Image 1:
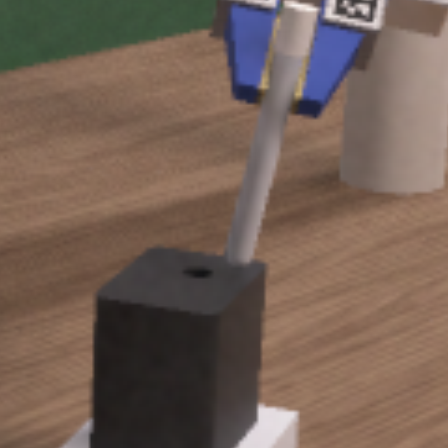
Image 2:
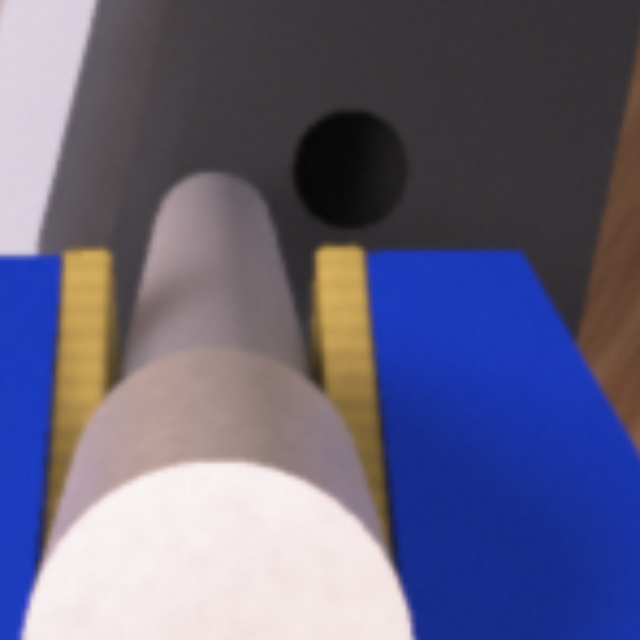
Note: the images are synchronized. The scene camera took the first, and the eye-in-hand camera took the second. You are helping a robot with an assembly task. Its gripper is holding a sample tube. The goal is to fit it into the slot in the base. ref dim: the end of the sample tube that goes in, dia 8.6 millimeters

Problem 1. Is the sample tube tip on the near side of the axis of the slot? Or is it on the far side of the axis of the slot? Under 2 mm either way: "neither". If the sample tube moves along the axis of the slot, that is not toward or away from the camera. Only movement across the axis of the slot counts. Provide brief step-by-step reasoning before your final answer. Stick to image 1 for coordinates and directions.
Image 1: tip at (235, 267), slot at (197, 272)
Image 2: tip at (213, 222), slot at (350, 169)
Let g be the gap along the axis, d the offset away from image 1's camera, and s the offset to the right in image 1
s ≈ 11.3 mm
In image 1 it looks 2.3 mm out along the axis: 0.95 g + 0.32 d = 2.3
In image 2 it looks 6.6 mm across the axis (down is positive): 0.95 d + 0.31 s = 6.6
Solving: g = 1.3 mm, d = 3.3 mm
Final answer: Far side
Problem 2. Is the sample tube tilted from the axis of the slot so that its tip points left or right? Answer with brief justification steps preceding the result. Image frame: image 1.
Tip at (235, 267)
50 mm back along its center line: (274, 111)
If it were straight, that would be at (243, 108)
The difference has a component of 30.9 px right
At about 3.42 px/mm, that's 30.9 / 3.42 = 9.0 mm
Its back end leans asin(9.0 / 50) = 10° that way, so its tip points left
Final answer: Left
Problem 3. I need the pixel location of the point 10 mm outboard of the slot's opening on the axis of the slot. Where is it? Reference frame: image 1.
(198, 241)
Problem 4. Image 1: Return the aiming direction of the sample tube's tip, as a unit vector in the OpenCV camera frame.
[-0.19, 0.94, 0.29]
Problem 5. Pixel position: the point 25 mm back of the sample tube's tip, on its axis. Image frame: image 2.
(214, 280)
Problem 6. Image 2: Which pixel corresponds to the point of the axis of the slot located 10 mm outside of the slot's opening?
(386, 179)
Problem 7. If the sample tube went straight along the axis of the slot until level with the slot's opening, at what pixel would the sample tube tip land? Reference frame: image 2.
(210, 221)
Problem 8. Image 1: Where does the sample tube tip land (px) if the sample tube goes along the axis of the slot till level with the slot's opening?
(234, 271)
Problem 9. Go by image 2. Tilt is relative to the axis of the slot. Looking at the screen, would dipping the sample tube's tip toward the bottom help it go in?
Yes
